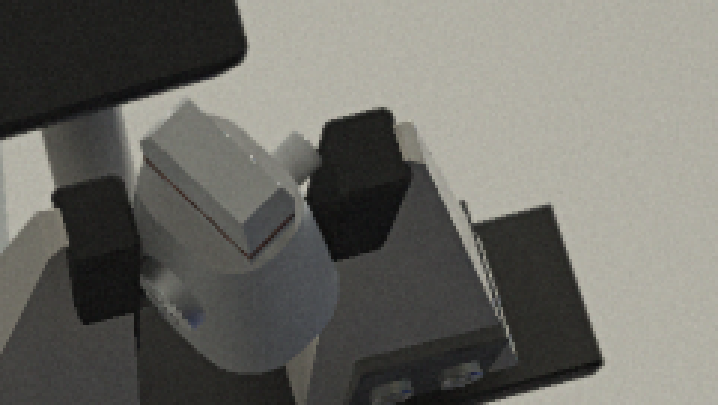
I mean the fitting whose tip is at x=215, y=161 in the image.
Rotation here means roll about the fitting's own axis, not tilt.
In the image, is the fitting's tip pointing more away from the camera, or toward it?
toward
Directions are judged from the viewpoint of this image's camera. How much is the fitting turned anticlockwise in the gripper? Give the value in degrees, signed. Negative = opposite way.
30
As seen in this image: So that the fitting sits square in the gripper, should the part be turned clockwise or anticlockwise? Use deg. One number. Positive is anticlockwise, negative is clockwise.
-30
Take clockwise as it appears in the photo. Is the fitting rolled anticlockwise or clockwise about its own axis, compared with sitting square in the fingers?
anticlockwise
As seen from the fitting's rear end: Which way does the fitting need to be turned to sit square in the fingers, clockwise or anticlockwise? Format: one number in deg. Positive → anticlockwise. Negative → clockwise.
30
